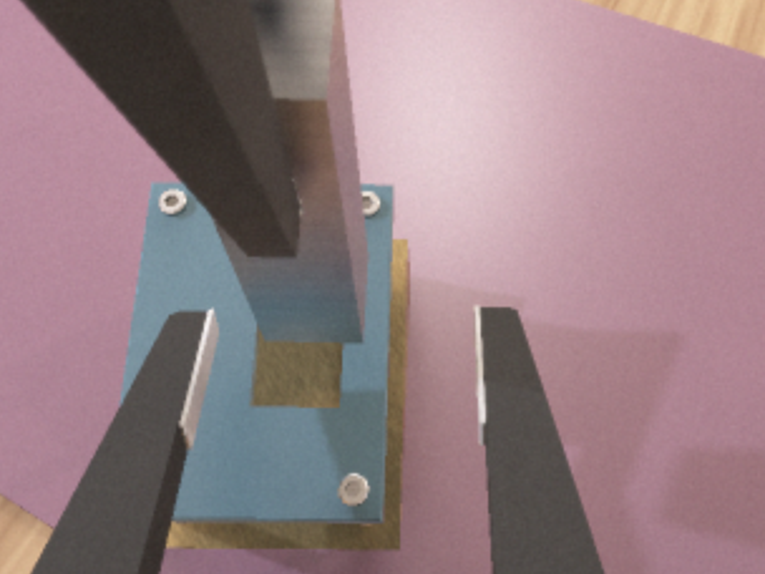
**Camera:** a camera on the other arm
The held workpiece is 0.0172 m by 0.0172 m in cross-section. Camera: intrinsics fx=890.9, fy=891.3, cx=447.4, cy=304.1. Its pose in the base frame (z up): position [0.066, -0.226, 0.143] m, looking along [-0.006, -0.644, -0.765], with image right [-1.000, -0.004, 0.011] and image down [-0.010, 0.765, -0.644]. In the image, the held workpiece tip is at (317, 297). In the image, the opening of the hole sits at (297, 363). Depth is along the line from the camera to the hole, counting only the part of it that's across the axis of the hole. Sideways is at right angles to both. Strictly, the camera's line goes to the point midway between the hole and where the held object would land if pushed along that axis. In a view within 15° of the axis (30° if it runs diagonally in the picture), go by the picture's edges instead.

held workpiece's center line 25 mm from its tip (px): (301, 231)
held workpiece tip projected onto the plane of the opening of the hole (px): (329, 332)
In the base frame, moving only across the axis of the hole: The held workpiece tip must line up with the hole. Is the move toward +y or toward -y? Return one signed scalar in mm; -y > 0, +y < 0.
-6.2
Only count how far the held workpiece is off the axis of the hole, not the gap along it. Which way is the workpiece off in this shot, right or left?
It's off to the right.
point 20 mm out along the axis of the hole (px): (280, 329)
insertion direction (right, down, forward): [-0.01, 0.36, 0.93]
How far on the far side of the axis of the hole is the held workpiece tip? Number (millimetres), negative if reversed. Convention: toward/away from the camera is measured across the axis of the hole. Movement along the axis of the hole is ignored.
3.5
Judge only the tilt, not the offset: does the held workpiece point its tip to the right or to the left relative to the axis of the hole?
left
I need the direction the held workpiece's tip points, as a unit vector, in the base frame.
[0.02, -0.29, -0.96]
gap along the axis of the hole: 18.9 mm
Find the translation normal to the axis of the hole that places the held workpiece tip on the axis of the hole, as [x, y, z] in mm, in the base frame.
[6.0, 6.2, -2.1]
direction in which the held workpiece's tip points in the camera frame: [-0.03, 0.39, 0.92]
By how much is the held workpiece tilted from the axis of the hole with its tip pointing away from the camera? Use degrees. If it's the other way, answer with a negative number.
-1.3
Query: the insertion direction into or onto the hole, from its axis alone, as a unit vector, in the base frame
[0.00, -0.32, -0.95]
